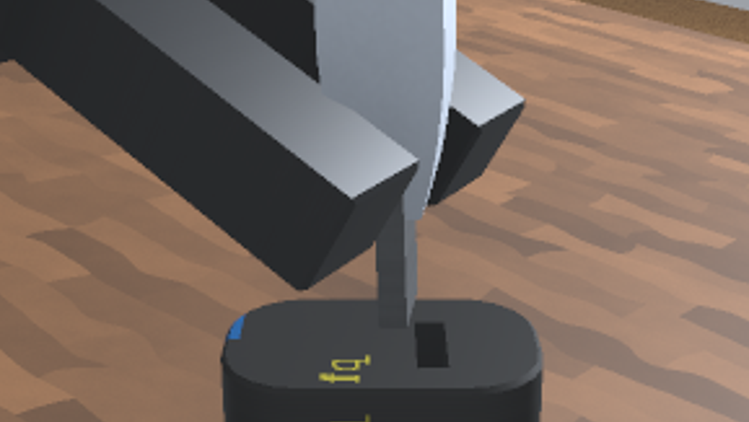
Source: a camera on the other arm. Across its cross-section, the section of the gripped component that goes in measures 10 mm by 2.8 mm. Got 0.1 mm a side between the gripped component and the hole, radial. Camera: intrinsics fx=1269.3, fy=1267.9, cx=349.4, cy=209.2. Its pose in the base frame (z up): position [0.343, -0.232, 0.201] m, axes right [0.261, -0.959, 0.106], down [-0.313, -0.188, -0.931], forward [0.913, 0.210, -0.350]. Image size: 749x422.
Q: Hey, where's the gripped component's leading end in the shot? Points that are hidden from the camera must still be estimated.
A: x=399, y=310

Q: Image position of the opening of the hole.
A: x=431, y=344

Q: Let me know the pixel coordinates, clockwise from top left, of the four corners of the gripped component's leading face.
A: x=391, y=293, x=417, y=293, x=406, y=328, x=379, y=328

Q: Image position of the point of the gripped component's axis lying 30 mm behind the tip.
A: x=389, y=15

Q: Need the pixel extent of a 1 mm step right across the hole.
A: 10.0

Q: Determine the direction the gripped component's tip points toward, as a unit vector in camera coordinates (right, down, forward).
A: [0.04, 0.95, 0.30]

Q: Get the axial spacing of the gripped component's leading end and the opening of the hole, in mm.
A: 2.6 mm

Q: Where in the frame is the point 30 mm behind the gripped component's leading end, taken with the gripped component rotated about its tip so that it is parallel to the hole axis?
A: x=399, y=18

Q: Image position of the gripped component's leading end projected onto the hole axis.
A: x=431, y=320

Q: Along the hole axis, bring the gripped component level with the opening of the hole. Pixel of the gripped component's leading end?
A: x=398, y=333

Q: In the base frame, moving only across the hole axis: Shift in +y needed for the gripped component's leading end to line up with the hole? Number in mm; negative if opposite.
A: -3.7

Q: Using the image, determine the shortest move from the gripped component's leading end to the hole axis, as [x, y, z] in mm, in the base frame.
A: [-1.6, -3.7, 0.4]

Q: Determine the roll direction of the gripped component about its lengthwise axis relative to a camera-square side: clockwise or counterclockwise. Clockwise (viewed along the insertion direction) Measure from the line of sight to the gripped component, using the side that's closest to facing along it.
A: Clockwise

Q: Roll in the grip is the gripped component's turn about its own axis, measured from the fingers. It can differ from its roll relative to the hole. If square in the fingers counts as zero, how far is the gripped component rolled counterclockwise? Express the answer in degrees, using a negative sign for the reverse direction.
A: 20

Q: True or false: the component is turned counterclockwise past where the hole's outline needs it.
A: False

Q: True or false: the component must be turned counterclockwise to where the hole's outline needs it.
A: True

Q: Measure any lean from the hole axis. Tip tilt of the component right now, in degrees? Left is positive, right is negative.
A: -2°

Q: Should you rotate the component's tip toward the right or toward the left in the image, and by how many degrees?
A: Toward the left, 2°

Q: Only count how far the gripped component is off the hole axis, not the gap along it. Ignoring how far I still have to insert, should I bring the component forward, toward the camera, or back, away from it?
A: I should bring it forward.

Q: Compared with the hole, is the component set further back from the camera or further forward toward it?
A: Further back

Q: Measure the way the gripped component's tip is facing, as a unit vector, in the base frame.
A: [-0.02, -0.16, -0.99]
